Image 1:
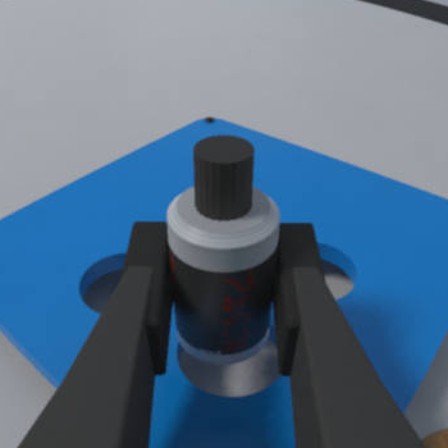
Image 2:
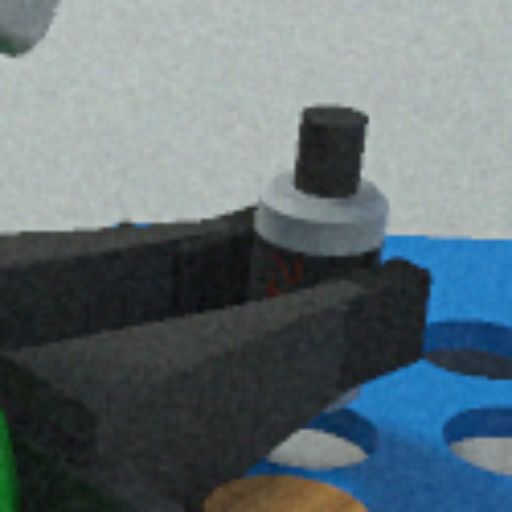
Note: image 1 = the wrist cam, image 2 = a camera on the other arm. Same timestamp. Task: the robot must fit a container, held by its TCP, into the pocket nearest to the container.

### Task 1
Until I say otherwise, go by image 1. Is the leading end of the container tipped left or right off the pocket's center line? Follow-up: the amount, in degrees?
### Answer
0°
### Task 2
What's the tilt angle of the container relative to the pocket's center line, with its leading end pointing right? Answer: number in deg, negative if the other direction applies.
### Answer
0
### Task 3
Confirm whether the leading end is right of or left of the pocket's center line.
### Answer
left
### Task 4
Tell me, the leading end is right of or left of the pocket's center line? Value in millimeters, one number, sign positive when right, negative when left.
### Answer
-2.3
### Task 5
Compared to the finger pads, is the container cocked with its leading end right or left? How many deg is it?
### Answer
0°
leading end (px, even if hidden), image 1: [222, 333]
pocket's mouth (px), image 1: [231, 351]
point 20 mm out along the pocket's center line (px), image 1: [233, 295]
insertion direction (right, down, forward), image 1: [-0.01, 0.87, 0.50]
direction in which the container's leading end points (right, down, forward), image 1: [-0.01, 0.87, 0.50]
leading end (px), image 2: [299, 391]
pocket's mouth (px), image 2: [303, 431]
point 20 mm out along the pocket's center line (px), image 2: [316, 327]
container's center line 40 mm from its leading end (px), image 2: [327, 172]
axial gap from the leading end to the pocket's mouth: 6.8 mm
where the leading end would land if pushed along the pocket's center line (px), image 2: [294, 426]
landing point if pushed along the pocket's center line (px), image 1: [222, 351]
